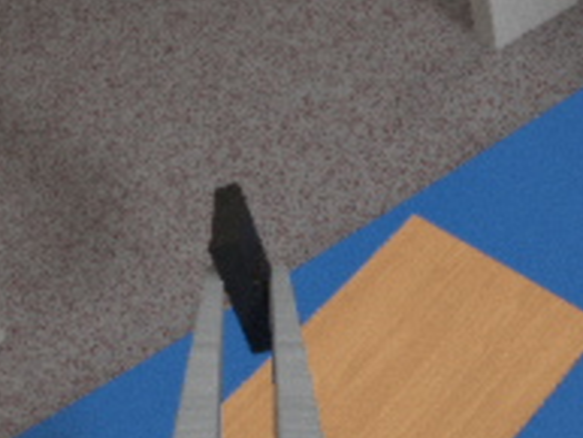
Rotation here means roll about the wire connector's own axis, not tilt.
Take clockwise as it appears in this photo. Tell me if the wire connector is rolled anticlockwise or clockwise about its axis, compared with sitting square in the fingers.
anticlockwise
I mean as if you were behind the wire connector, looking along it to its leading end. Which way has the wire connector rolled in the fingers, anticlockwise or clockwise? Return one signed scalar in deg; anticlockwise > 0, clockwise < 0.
+17.5
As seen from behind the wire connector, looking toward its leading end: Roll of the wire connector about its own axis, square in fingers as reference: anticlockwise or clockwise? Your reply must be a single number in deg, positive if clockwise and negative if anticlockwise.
-17.5
